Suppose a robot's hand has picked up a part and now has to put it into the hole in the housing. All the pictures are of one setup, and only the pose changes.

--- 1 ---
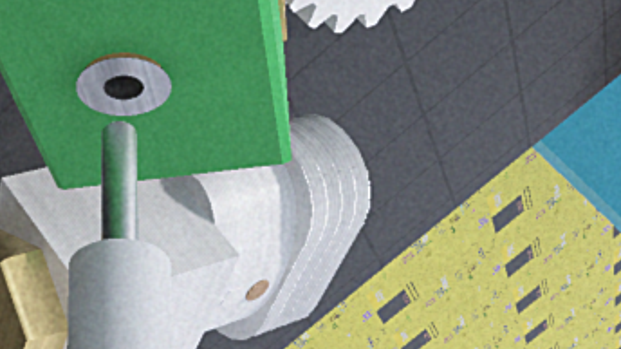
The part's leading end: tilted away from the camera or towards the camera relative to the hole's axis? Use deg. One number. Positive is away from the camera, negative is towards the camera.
3

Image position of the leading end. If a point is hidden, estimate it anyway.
[118, 129]

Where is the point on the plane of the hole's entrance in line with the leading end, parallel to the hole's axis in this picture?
[118, 109]

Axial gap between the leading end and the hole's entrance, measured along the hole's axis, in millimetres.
3 mm

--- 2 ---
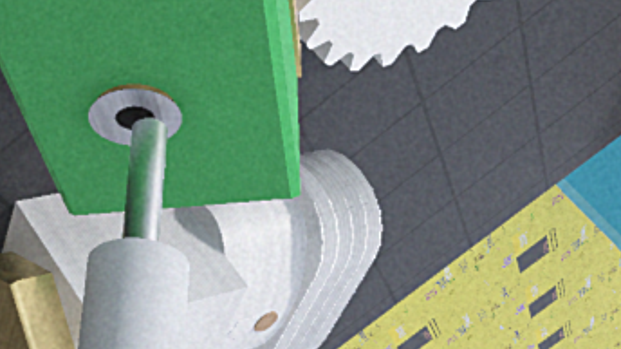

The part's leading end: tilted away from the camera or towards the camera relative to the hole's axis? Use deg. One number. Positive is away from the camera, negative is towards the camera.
1

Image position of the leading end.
[150, 125]

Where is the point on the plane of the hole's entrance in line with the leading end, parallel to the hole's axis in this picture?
[150, 118]

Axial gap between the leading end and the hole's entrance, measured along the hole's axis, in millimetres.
1 mm
